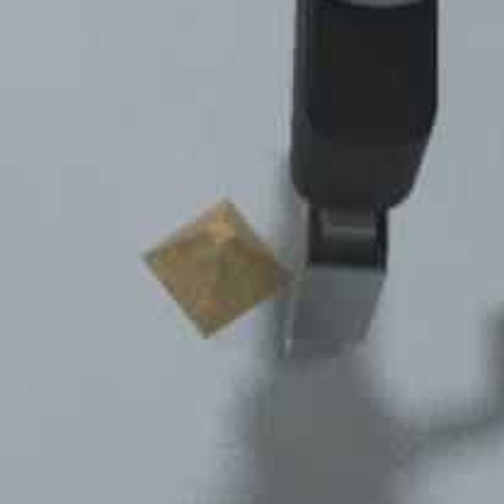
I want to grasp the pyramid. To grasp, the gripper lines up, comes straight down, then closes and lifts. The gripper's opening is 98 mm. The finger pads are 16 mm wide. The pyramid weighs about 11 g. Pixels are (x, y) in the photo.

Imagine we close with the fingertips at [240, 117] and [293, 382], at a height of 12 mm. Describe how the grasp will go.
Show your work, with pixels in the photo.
Way in: clear.
The fingers overlap it by 13 mm from their tips.
They meet a corner or a slope.
That's too steep for friction to hold.
Answer: It slips out as the fingers close.
